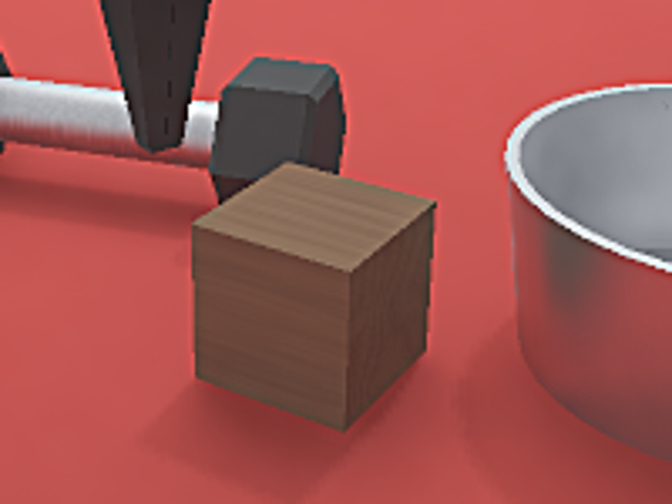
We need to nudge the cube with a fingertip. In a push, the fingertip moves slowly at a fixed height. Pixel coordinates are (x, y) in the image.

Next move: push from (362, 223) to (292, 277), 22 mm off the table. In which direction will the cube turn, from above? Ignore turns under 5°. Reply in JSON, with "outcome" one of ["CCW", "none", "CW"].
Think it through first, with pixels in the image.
In the image, it goes mostly left.
The center of mass is at (314, 290). Projected to the push's height, it's at (314, 298).
The push's line passes above the center of mass.
Pushing left, above the center of mass, turns it counterclockwise.
Answer: {"outcome": "CCW"}
